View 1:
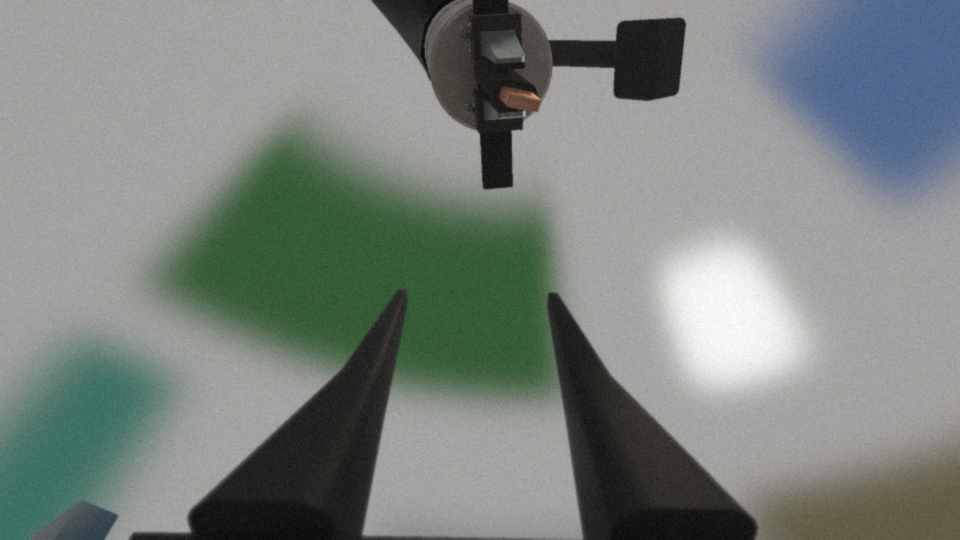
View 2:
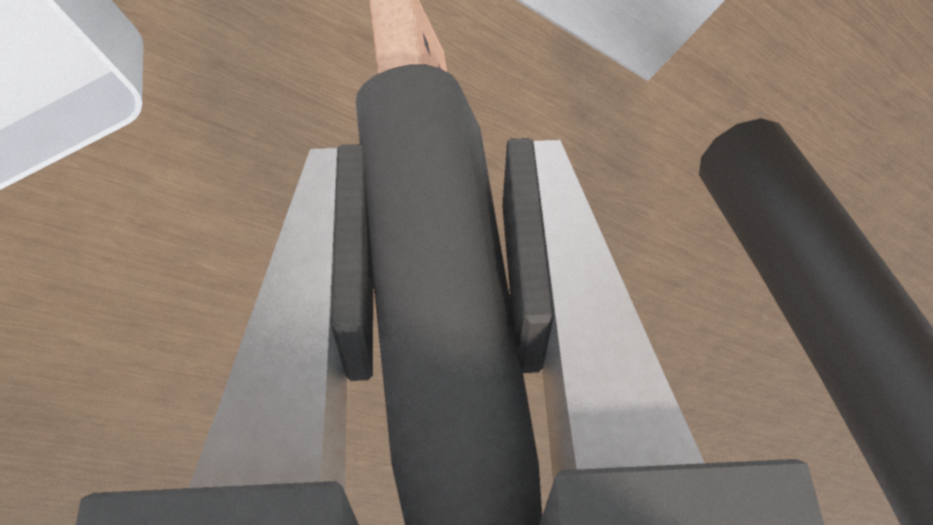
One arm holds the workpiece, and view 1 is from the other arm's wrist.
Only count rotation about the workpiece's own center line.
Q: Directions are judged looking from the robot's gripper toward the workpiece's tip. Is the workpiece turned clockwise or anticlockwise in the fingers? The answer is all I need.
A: Anticlockwise

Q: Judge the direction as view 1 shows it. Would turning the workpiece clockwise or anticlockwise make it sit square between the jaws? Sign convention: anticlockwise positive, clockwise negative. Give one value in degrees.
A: +16

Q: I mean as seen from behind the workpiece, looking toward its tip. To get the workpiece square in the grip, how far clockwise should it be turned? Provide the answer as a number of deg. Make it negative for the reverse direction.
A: +16

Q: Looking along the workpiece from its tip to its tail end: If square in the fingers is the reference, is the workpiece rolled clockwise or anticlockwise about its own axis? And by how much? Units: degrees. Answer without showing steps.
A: 16° clockwise
